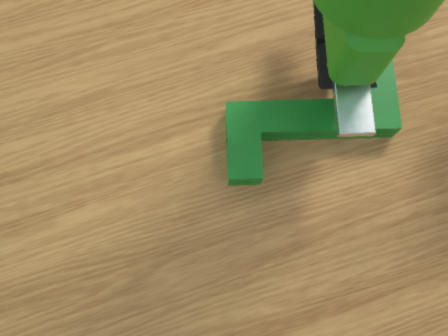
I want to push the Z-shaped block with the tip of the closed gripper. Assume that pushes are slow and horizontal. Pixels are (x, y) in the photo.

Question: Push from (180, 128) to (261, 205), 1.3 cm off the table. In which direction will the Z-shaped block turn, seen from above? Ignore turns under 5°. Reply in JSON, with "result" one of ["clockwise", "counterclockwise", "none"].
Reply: {"result": "counterclockwise"}
